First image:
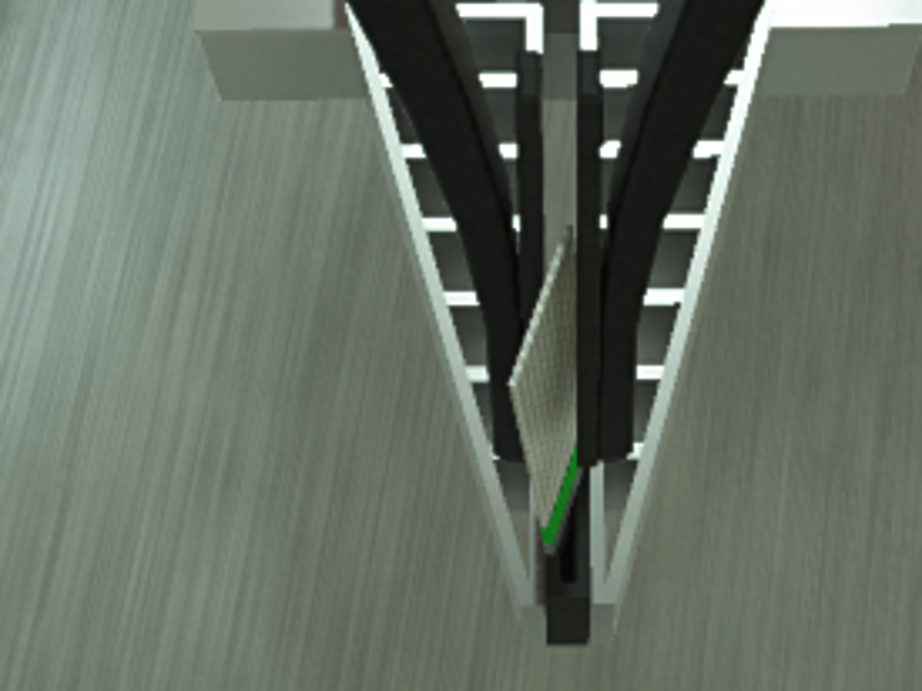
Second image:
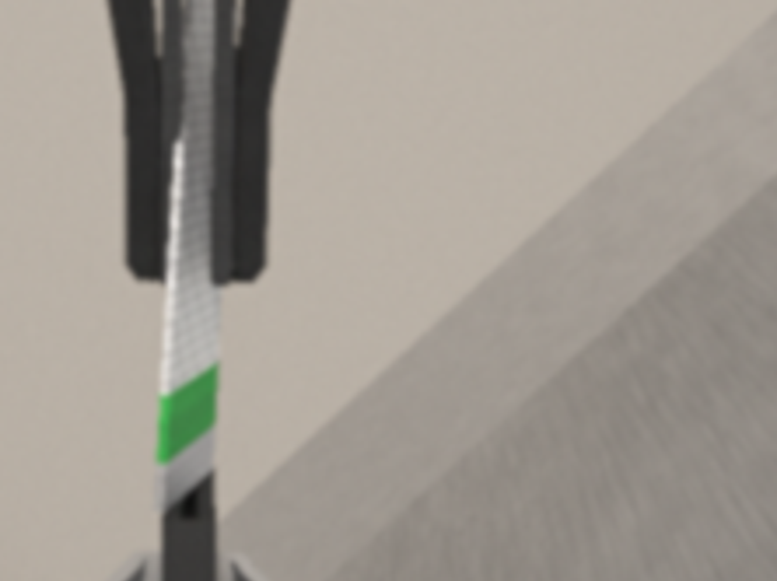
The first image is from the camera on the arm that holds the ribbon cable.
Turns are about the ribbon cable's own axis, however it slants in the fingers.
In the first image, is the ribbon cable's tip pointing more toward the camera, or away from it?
away
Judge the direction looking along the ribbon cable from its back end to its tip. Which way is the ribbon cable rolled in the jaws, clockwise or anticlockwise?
clockwise
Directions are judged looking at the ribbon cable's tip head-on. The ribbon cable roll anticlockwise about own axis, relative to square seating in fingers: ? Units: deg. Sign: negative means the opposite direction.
18.7
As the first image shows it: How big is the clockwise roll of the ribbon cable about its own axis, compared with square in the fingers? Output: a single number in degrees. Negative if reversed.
18.7
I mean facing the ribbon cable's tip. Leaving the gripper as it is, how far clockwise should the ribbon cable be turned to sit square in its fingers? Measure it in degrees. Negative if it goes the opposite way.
18.7
